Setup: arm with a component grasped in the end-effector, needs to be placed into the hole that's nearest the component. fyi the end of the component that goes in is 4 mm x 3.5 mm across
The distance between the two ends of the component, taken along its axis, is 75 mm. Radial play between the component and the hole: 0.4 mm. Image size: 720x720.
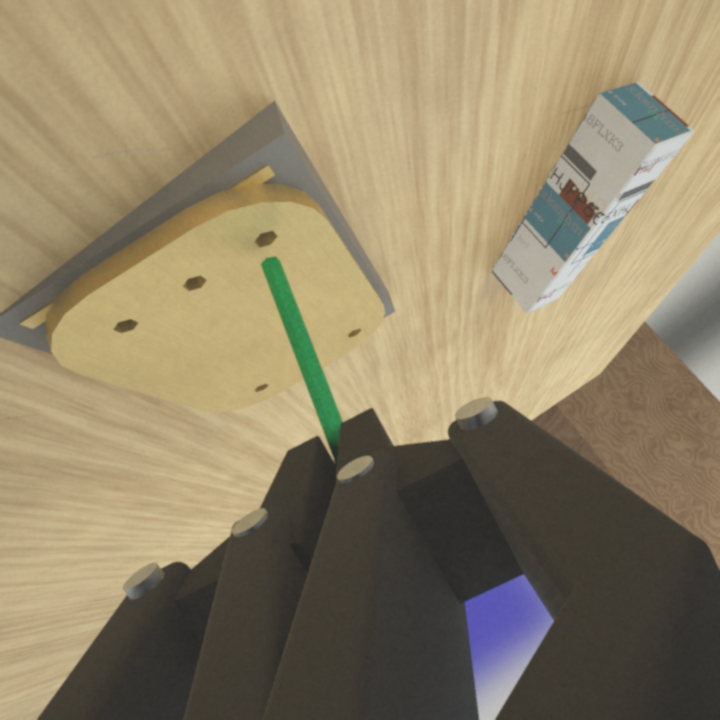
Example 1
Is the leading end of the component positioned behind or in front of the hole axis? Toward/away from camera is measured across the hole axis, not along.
behind
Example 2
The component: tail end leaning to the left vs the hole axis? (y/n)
yes
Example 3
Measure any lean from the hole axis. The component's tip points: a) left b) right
b
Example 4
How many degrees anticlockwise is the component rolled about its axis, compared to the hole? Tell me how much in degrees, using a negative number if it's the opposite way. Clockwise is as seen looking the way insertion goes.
-1.3
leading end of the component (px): (270, 261)
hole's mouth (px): (265, 239)
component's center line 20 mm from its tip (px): (304, 351)
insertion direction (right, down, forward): [-0.44, -0.83, 0.33]
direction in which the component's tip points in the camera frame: [-0.36, -0.87, 0.32]
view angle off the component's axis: 58.8°
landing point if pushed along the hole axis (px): (264, 251)
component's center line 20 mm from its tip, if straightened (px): (313, 346)
